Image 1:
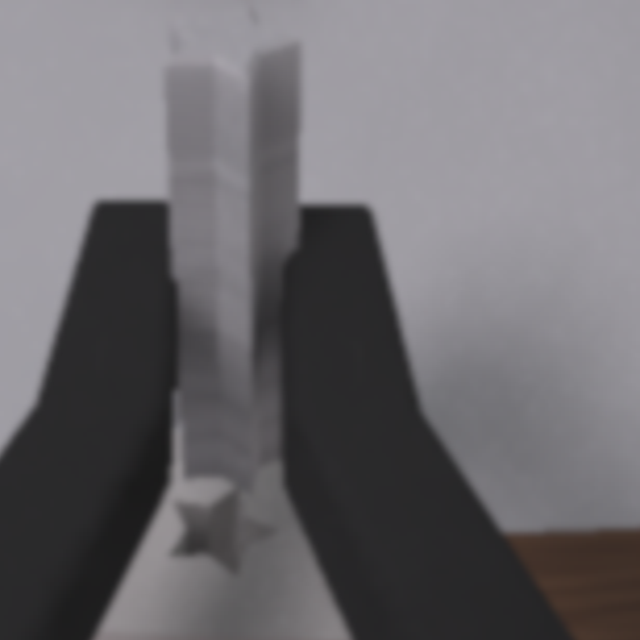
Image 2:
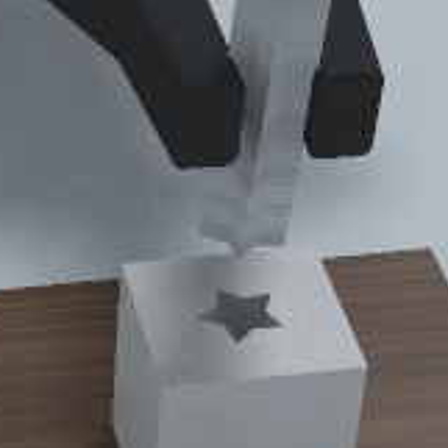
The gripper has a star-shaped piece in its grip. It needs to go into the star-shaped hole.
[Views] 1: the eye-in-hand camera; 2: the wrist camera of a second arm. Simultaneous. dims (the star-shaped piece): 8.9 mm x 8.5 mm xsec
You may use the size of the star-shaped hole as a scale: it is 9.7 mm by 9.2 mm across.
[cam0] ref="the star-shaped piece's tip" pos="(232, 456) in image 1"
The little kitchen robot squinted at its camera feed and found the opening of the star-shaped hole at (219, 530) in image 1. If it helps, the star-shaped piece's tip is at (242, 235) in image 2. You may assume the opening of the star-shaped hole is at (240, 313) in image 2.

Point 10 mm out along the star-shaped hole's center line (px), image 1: (223, 459)
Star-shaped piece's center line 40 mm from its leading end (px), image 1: (226, 42)
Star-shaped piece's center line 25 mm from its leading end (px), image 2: (277, 32)
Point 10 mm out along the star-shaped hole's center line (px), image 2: (248, 239)
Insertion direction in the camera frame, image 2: [0.03, 0.73, 0.68]
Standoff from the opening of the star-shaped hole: 10.6 mm
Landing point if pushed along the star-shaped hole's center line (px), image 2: (234, 314)
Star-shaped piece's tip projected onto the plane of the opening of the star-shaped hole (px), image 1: (227, 531)
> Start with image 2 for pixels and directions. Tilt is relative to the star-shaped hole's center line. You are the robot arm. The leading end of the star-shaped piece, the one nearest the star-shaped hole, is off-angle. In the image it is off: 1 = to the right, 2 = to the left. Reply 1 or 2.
2
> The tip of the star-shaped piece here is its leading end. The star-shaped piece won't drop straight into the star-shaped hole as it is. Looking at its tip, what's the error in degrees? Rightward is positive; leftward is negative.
-3°
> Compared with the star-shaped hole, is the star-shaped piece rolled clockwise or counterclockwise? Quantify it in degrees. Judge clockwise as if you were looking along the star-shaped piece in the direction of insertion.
0 degrees
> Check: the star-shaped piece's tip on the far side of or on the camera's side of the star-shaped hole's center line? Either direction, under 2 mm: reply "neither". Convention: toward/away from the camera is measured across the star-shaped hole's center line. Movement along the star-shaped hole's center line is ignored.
neither
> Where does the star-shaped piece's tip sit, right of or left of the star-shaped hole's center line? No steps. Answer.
Left
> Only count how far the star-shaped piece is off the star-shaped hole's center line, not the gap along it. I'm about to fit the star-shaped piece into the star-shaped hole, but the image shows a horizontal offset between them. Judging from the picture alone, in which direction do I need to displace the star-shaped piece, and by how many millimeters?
Right, 0.7 mm.
